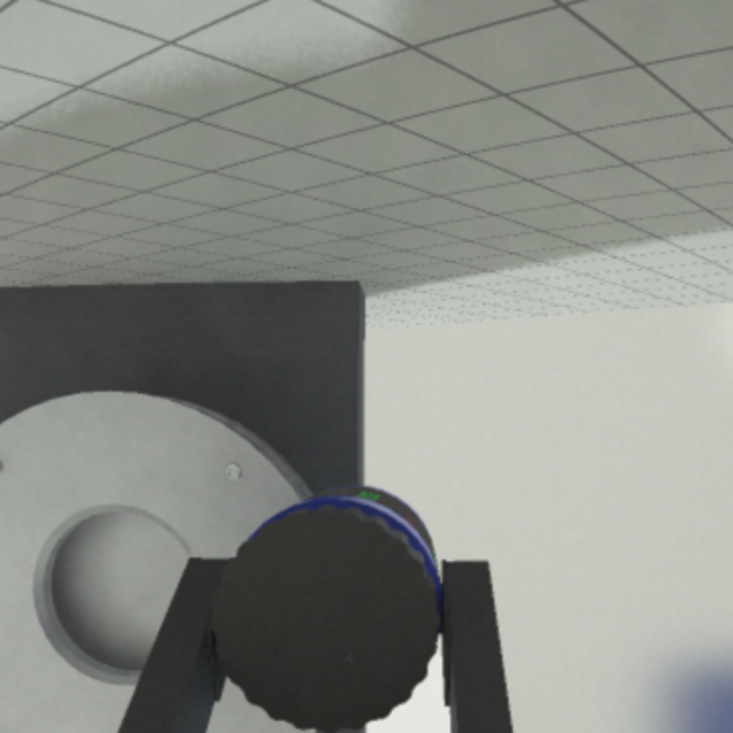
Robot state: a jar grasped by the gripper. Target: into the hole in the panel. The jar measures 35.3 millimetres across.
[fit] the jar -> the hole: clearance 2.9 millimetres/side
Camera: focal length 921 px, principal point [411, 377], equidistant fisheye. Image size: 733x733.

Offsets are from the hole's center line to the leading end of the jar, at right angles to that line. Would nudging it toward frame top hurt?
Yes
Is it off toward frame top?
Yes
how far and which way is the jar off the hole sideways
58.6 mm right
